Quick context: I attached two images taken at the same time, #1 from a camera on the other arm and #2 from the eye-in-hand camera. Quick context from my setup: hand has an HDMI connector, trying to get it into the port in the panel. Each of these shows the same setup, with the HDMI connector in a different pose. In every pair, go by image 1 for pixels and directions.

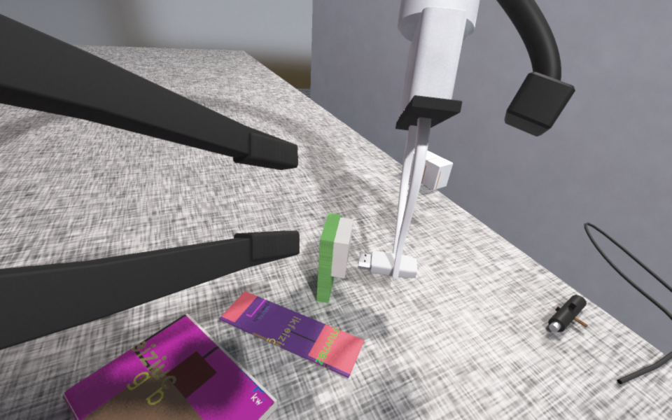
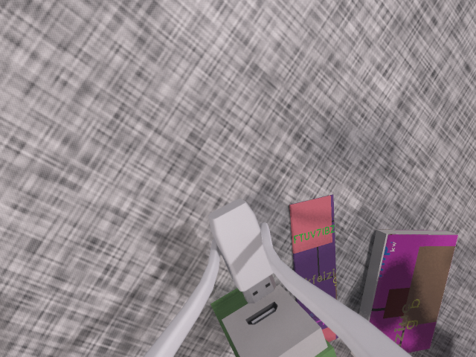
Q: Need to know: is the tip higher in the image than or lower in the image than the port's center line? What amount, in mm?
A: lower, 2 mm
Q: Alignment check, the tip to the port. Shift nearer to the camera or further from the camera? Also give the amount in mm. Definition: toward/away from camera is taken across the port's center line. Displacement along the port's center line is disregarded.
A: further, 2 mm
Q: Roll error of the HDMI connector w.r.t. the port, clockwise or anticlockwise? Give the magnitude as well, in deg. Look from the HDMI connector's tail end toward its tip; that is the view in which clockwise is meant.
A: anticlockwise, 2.3 degrees
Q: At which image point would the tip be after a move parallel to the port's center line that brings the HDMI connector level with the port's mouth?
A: (347, 257)

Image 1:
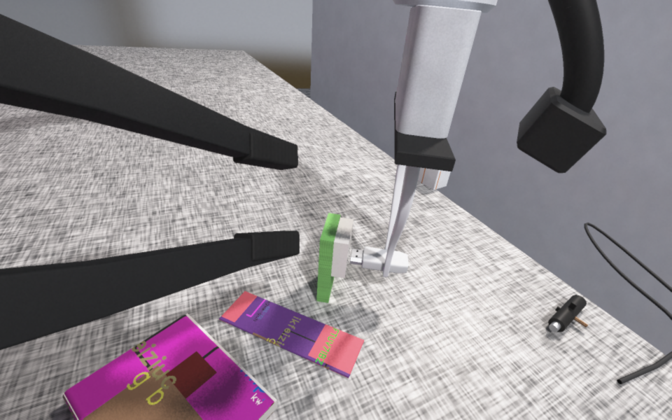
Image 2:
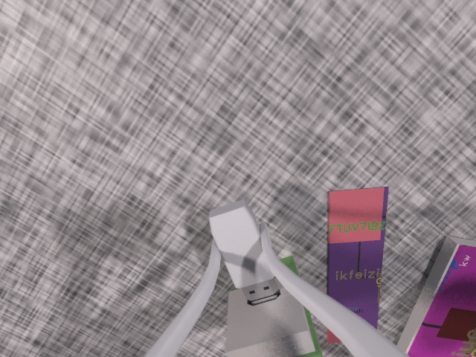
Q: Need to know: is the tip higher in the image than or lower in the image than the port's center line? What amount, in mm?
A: 0 mm
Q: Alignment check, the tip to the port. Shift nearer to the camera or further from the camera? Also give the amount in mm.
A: 0 mm
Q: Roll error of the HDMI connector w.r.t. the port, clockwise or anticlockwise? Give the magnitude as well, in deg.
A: 0.0 degrees
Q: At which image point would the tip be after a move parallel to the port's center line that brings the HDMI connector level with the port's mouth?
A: (348, 254)

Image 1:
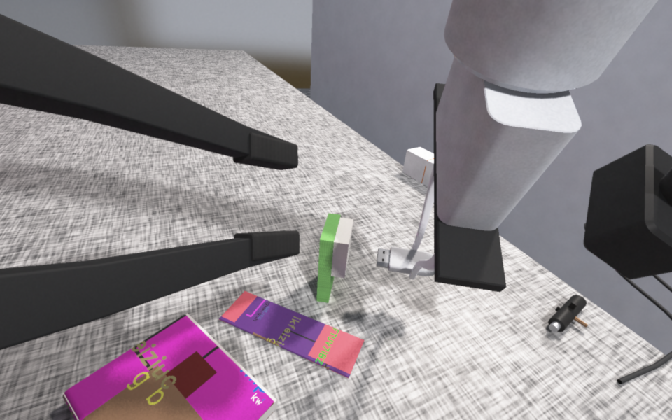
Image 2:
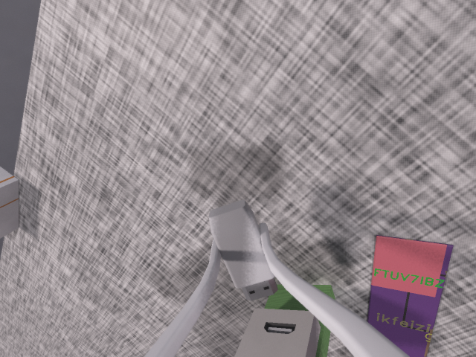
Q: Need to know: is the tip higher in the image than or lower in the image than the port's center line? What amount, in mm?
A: higher, 2 mm
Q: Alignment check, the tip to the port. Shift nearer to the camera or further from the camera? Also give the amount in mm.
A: further, 1 mm
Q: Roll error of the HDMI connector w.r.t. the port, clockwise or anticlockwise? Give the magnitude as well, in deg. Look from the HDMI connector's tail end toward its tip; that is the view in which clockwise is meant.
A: anticlockwise, 23.2 degrees
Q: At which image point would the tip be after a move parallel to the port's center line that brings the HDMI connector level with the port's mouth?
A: (348, 252)

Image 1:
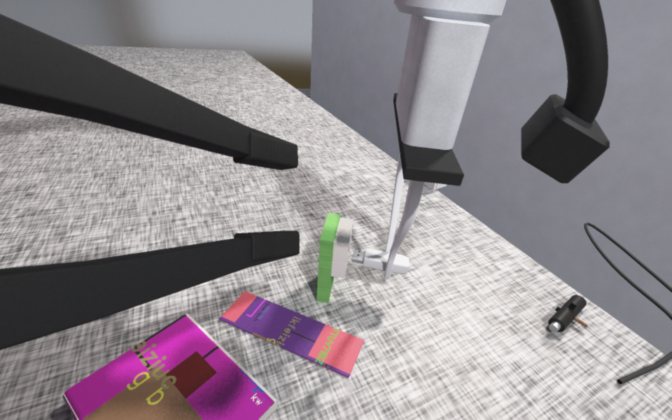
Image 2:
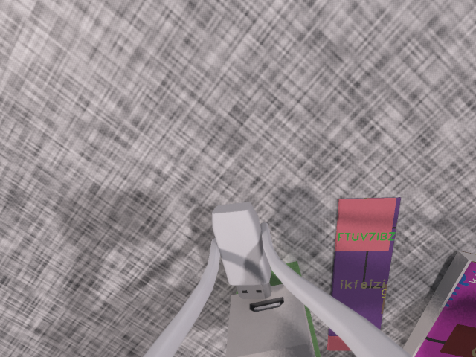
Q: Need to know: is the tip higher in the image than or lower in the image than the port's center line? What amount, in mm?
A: 0 mm
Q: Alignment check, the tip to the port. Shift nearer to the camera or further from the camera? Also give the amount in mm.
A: nearer, 5 mm
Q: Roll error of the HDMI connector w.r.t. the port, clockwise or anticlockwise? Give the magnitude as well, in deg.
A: clockwise, 11.7 degrees
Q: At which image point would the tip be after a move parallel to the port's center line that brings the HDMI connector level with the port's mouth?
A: (348, 254)

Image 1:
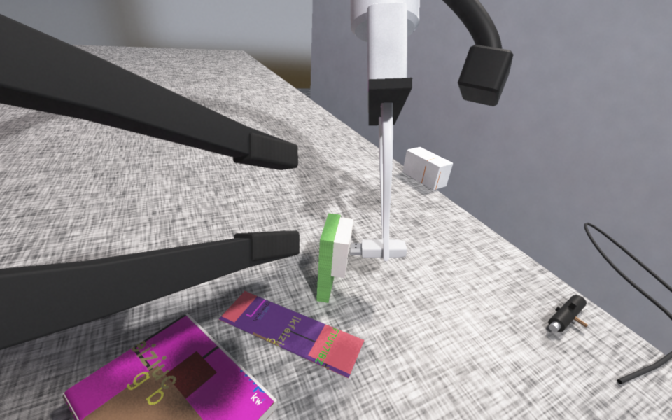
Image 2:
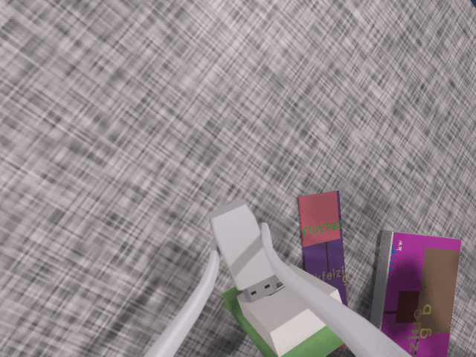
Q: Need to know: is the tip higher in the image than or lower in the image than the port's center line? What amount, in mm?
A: higher, 5 mm
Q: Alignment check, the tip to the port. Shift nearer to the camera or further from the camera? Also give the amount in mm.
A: nearer, 6 mm
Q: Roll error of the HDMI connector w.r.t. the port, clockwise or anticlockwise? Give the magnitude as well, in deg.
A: clockwise, 12.6 degrees
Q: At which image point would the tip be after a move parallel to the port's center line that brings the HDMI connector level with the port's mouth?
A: (349, 248)
